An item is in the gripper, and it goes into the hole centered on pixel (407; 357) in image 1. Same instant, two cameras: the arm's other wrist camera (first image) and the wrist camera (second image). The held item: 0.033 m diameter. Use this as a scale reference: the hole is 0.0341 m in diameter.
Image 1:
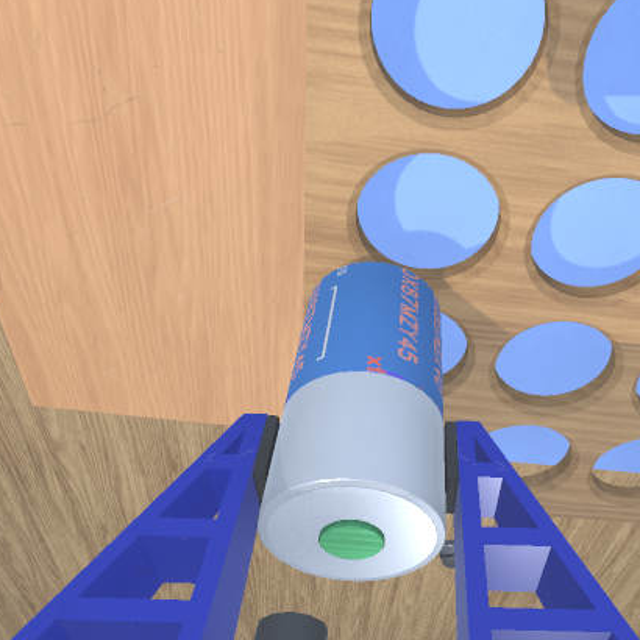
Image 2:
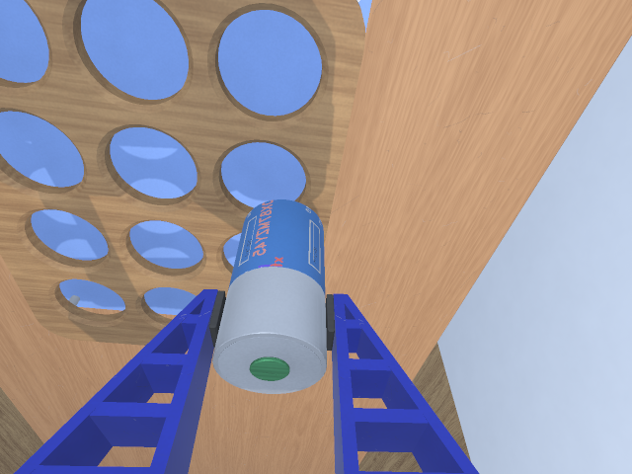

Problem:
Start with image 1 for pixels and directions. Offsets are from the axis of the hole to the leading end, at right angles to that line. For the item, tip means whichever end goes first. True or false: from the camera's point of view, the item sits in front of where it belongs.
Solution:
True
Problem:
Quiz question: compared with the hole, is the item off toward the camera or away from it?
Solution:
Toward it
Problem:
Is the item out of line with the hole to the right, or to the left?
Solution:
left
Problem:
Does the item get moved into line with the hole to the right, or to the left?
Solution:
right
